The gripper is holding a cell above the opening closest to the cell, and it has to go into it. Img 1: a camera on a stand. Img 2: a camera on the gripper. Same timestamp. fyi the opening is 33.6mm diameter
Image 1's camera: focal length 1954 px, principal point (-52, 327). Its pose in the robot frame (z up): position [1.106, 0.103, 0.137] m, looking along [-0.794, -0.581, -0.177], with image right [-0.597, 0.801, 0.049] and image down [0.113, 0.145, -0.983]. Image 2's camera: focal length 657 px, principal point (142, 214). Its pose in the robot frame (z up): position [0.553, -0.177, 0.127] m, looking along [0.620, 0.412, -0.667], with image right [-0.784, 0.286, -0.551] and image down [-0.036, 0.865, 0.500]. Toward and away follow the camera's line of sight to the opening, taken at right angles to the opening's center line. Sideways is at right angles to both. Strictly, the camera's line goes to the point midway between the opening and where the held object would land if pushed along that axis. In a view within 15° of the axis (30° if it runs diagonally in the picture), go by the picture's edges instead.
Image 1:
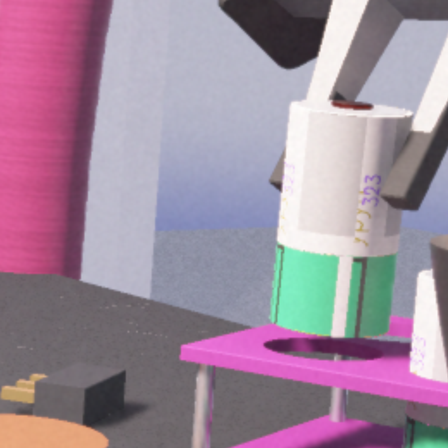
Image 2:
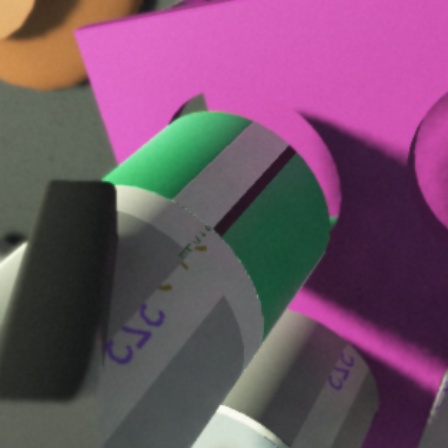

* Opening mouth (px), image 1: (323, 349)
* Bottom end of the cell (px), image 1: (329, 325)
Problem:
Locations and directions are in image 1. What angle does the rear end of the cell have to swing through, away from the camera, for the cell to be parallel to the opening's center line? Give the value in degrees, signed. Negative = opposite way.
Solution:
3
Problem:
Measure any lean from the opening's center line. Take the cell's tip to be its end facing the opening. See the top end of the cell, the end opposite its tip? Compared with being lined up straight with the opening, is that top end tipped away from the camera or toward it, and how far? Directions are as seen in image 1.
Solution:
Toward the camera, 3 degrees.
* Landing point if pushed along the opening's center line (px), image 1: (327, 348)
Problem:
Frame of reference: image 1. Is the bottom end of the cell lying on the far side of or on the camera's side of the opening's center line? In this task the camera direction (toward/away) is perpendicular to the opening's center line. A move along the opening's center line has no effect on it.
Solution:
Far side
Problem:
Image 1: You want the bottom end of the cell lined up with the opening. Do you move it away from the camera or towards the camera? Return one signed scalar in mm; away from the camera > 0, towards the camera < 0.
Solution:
-1
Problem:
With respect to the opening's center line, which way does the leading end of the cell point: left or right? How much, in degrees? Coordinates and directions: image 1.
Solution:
Left, 1°
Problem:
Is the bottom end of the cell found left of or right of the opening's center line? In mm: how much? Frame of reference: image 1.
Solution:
Right, 1 mm
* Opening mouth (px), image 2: (244, 180)
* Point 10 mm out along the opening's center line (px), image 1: (326, 314)
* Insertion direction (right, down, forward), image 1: [-0.05, 0.98, 0.18]
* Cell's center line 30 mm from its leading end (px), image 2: (128, 317)
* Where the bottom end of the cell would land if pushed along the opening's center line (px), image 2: (252, 182)
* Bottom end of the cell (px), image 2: (234, 202)
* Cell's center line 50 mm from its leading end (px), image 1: (347, 147)
